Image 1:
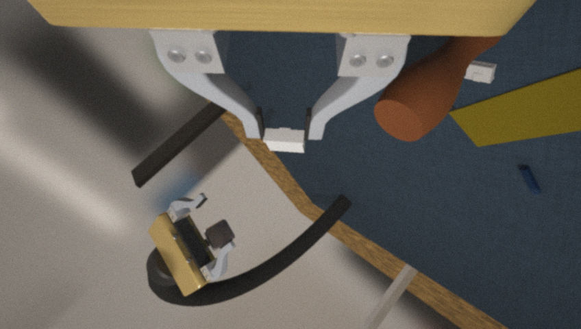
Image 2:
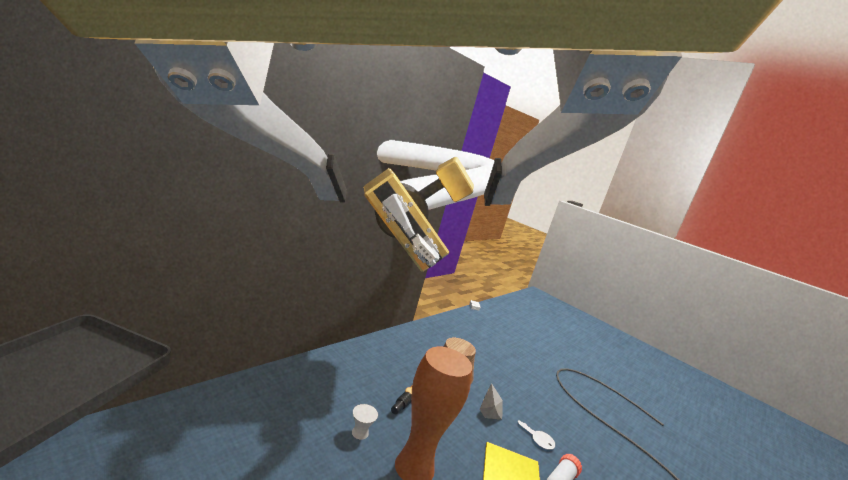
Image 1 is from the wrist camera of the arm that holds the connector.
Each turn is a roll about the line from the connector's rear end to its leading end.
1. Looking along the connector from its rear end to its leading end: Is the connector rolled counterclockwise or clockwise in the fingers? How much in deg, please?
6 degrees clockwise
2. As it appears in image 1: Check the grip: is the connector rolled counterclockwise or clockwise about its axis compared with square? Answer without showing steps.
clockwise
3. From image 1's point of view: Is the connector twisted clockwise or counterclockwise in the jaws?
clockwise
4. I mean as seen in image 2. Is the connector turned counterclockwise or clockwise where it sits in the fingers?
counterclockwise
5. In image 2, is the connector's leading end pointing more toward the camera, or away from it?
toward
